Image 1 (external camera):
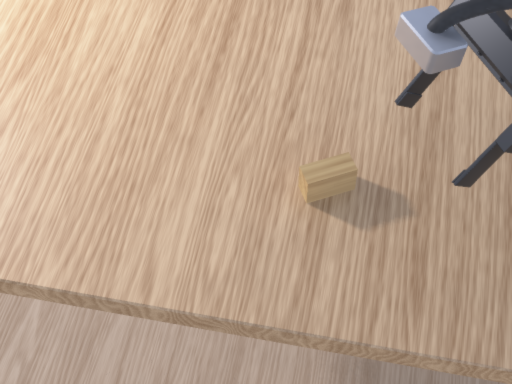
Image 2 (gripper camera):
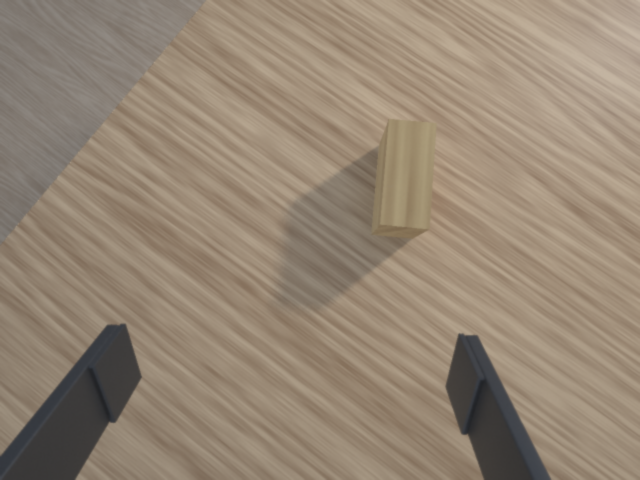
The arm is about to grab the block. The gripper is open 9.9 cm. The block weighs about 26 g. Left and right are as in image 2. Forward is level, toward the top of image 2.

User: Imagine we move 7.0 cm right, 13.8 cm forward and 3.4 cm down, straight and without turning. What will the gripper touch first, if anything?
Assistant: Nothing

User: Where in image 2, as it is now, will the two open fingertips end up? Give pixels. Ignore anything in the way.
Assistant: (347, 25) and (568, 28)

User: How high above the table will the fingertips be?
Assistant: 5.6 cm

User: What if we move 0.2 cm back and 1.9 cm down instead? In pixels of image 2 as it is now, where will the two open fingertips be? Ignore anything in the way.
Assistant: (161, 346) and (433, 354)

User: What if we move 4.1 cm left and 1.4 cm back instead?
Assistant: (3, 395) and (320, 405)

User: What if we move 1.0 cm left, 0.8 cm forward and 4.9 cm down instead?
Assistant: (170, 313) and (390, 319)

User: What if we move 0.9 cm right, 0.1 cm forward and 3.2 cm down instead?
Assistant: (198, 333) and (445, 340)

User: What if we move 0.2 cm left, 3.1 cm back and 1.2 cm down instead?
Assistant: (143, 438) and (438, 448)

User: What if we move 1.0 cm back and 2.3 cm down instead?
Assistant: (165, 366) and (430, 374)
